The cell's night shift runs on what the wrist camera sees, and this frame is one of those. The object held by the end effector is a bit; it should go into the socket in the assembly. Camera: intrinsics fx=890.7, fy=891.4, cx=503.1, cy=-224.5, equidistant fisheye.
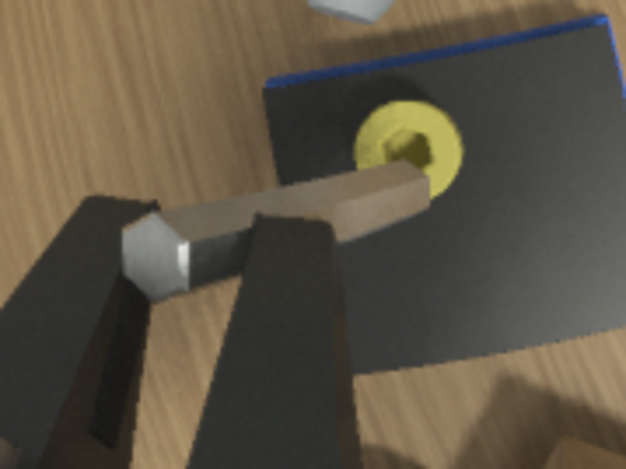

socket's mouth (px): [406, 152]
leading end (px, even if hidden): [405, 189]
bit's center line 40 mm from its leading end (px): [209, 245]
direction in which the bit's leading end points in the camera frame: [0.32, 0.28, 0.90]
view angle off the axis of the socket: 7°

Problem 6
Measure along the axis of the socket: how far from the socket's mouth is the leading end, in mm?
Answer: Can't tell exactly from nearly end-on: about 21 to 37 mm. A look from the side would settle it.
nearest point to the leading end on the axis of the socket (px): [376, 165]
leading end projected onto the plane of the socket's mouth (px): [429, 170]

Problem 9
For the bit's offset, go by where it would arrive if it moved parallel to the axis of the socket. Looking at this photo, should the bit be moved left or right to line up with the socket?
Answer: It should be moved left.

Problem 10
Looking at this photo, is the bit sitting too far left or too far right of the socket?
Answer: It's sitting too far right.

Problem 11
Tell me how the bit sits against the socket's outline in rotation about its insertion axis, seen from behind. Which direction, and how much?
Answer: Clockwise, 12 degrees

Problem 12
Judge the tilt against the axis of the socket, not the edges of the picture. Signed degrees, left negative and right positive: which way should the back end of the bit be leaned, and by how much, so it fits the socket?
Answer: +18°

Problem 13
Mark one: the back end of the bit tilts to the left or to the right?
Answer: left

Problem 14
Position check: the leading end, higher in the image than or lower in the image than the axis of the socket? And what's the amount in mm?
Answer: lower, 2.9 mm

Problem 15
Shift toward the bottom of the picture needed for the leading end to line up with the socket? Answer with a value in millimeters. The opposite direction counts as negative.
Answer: -2.9

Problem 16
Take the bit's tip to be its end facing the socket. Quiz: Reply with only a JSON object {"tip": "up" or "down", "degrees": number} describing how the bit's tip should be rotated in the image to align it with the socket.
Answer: {"tip": "down", "degrees": 4}

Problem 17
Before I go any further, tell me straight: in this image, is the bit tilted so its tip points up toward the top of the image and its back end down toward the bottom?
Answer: Yes
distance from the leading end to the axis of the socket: 4.7 mm
